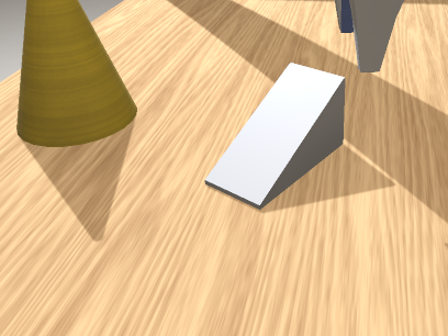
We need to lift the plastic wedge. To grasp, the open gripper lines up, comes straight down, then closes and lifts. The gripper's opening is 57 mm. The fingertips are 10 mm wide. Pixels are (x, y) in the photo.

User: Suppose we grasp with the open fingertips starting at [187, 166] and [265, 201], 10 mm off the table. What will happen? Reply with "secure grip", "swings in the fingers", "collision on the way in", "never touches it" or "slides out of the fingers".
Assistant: never touches it
